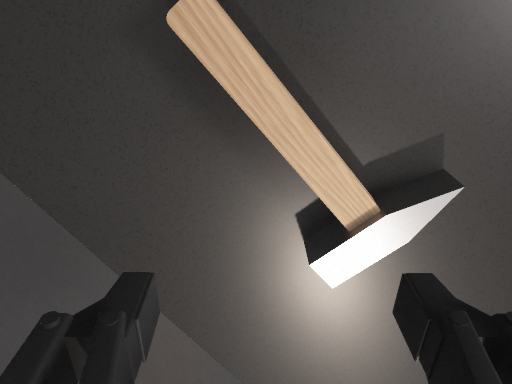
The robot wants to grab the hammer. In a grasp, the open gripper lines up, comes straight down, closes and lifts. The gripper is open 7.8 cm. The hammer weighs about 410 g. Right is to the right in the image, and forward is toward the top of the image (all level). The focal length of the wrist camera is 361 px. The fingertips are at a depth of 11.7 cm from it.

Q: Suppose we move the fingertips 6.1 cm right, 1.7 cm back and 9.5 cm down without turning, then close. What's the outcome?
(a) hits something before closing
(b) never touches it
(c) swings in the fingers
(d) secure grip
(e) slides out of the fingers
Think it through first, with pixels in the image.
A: Open fingertips: (303, 197) and (436, 198)
Their height above the table: 1.6 cm
Way in: a finger hits the hammer at (444, 205).
Answer: a

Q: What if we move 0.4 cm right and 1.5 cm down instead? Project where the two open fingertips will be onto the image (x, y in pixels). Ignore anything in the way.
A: (179, 263) and (393, 264)

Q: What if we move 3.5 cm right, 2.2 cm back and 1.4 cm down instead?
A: (264, 310) and (462, 310)

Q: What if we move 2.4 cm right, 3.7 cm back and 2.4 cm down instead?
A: (236, 318) and (416, 318)

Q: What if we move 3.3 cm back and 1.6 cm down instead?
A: (177, 326) and (367, 326)
